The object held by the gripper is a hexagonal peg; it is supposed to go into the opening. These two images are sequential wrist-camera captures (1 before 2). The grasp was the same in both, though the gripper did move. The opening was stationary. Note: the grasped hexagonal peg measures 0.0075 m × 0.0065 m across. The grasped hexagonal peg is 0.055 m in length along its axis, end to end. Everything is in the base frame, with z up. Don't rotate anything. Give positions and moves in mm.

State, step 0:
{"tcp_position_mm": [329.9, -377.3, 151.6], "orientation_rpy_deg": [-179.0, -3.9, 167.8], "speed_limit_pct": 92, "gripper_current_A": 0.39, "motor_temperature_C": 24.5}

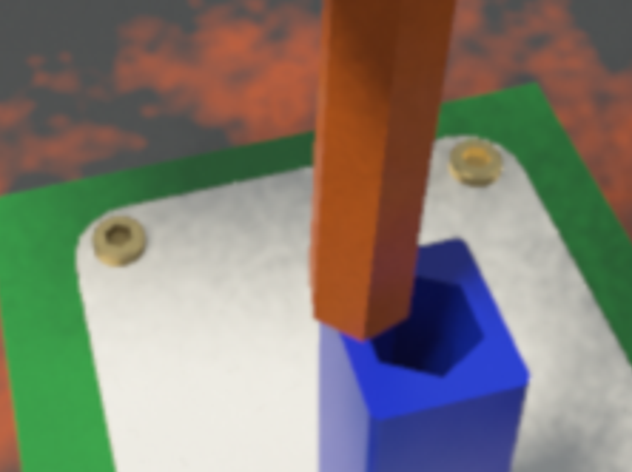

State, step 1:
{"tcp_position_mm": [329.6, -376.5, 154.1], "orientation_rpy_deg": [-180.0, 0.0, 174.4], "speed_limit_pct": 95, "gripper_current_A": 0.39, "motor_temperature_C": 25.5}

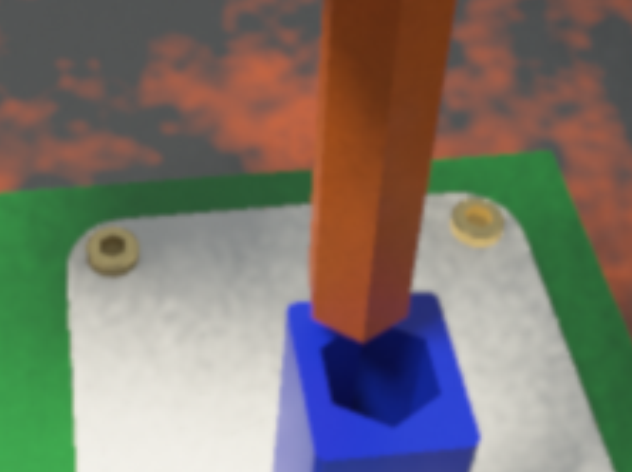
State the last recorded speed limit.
95%
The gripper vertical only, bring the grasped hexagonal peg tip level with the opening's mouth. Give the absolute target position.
[329.6, -376.5, 151.1]
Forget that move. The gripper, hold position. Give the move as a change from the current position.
[0.0, 0.0, 0.0]
